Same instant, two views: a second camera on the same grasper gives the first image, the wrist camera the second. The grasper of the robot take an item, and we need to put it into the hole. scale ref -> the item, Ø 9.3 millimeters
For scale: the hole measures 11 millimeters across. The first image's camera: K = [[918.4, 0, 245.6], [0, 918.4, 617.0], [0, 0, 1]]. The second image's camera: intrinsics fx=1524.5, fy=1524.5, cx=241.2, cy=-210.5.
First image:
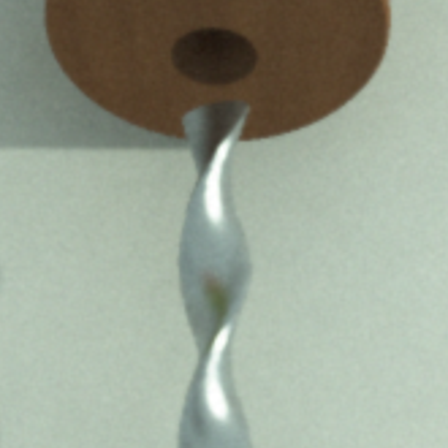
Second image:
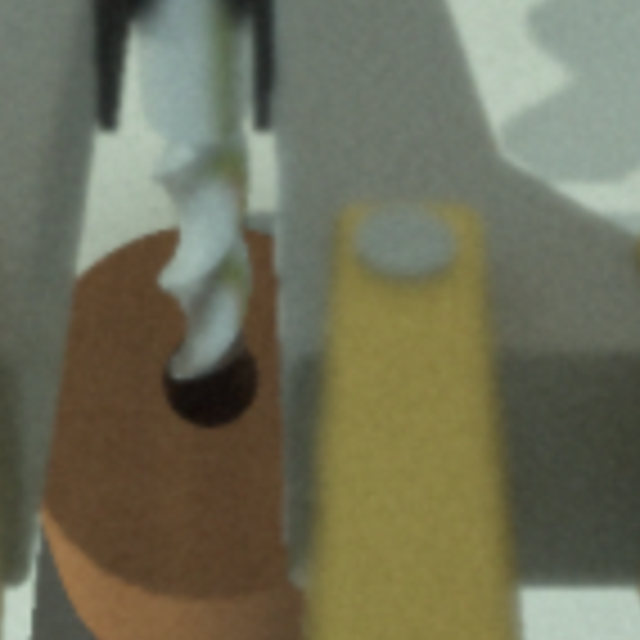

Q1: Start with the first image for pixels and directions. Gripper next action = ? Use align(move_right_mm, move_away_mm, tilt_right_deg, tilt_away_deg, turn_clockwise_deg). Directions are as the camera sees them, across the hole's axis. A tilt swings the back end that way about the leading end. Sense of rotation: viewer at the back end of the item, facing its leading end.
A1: align(-0.2, 0.0, 0, 0, 0)
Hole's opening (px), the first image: (214, 58)
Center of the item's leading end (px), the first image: (215, 113)
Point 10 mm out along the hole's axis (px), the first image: (213, 134)
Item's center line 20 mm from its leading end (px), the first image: (215, 268)
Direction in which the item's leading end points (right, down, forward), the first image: [0.00, -1.00, 0.06]
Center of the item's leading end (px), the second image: (207, 354)
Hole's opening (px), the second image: (210, 378)
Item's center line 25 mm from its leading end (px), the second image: (203, 258)
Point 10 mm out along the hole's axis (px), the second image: (209, 344)
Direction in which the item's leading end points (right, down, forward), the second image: [0.00, 0.66, 0.75]
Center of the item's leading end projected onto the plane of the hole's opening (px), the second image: (209, 378)
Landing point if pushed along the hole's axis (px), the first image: (215, 58)

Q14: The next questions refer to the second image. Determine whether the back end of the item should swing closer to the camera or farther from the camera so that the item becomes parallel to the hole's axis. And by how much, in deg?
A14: 0°

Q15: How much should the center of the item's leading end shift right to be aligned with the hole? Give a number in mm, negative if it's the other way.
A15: 0.2
